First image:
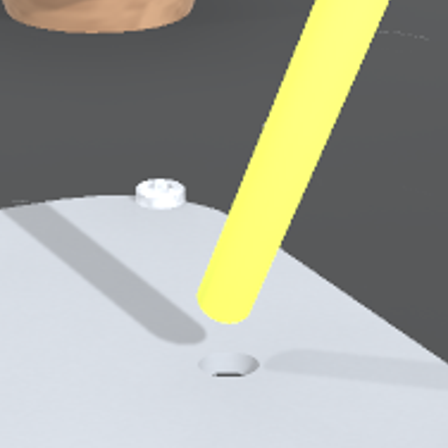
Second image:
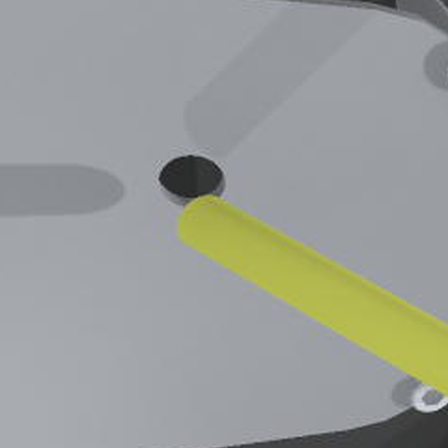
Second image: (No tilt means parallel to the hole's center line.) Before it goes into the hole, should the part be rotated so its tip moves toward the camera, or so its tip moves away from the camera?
It should be rotated so its tip moves away from the camera.
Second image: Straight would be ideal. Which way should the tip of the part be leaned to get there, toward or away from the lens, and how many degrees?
Away from the lens, 4.5°
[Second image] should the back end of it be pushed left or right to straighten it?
left
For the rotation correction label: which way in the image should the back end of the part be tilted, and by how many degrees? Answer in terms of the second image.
Left, 31.9°
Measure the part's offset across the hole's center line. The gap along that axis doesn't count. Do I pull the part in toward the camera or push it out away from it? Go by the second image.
Pull it in toward the camera, 1 mm.
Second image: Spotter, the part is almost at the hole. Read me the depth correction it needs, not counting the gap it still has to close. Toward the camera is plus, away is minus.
+1 mm
